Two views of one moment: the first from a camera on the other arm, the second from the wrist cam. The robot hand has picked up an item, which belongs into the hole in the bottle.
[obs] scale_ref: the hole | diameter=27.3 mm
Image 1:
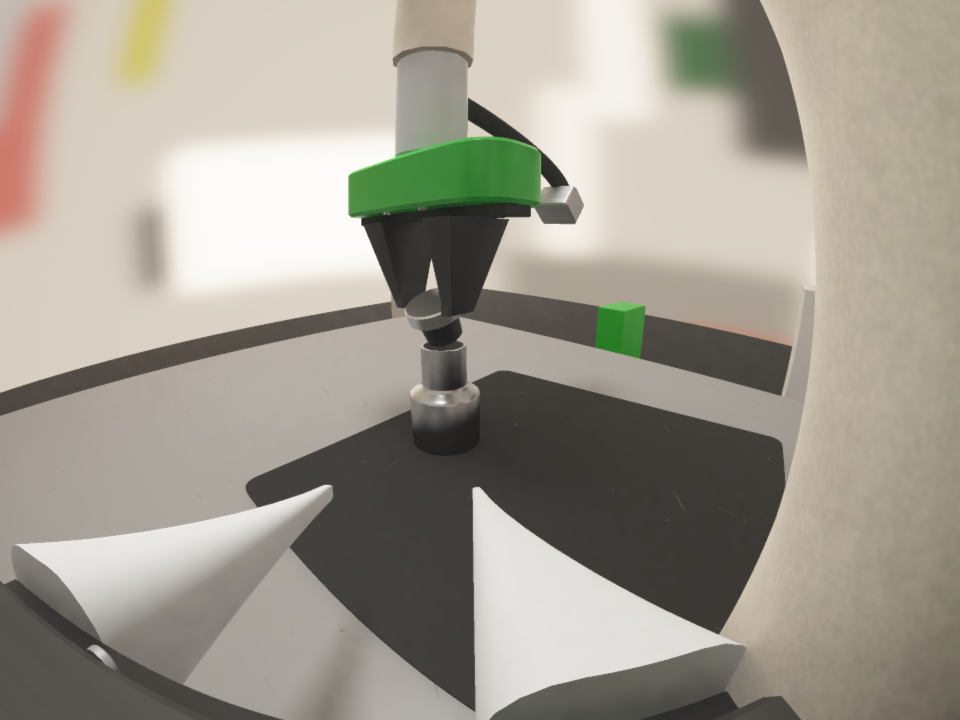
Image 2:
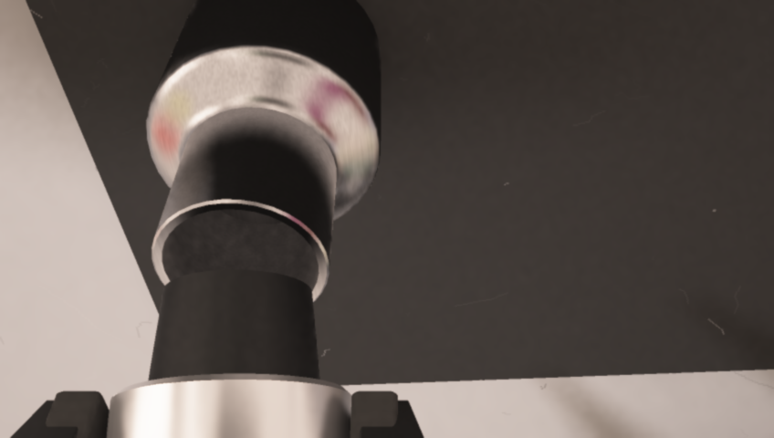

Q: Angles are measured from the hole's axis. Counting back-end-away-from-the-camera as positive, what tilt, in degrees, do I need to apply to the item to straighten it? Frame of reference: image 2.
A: -23 degrees

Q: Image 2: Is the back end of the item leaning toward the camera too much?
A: No

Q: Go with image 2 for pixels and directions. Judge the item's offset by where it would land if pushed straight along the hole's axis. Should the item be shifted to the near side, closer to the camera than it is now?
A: No

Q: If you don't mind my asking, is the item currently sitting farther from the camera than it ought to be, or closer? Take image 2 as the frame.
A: closer
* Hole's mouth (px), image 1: (443, 344)
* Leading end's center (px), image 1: (444, 335)
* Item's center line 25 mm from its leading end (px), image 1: (432, 303)
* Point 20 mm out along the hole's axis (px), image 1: (442, 315)
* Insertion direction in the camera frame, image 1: [0.00, 0.95, 0.31]
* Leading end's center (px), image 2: (239, 293)
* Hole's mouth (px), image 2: (241, 267)
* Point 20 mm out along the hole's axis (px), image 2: (222, 360)
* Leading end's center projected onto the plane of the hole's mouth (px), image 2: (244, 264)
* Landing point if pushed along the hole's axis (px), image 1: (444, 344)
